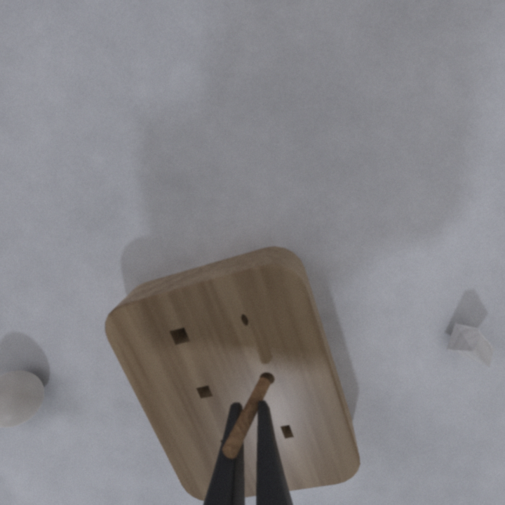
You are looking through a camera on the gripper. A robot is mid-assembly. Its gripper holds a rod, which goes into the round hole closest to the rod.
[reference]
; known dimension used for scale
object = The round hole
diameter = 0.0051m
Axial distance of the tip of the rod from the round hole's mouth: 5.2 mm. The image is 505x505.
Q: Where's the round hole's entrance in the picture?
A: (267, 378)
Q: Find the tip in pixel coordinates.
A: (264, 381)
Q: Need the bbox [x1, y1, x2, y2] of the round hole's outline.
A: [259, 372, 274, 384]
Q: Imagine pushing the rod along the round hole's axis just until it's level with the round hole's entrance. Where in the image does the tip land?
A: (265, 371)
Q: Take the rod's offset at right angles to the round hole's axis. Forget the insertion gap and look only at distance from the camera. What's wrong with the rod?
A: Too close to the camera.
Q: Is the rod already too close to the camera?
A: Yes
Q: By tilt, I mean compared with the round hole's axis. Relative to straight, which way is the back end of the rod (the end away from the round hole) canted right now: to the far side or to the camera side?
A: Far side
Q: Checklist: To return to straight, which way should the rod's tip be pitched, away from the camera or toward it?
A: The tip should be pitched 5° away from the camera.
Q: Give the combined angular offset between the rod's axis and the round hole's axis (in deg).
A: 16°
